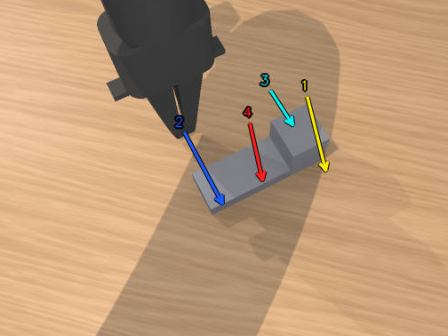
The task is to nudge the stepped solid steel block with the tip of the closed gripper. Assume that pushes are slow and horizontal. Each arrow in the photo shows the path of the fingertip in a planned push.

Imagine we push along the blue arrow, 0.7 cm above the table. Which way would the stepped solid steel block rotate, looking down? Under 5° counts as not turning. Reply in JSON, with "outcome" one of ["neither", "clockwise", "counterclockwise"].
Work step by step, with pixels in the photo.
The push goes from (184, 133) to (222, 203).
In the photo, it goes mostly down.
The center of mass is at (272, 155). Projected to the push's height, it's at (272, 160).
The push's line passes left of the center of mass.
Pushing down, left of the center of mass, turns it counterclockwise.
Answer: {"outcome": "counterclockwise"}
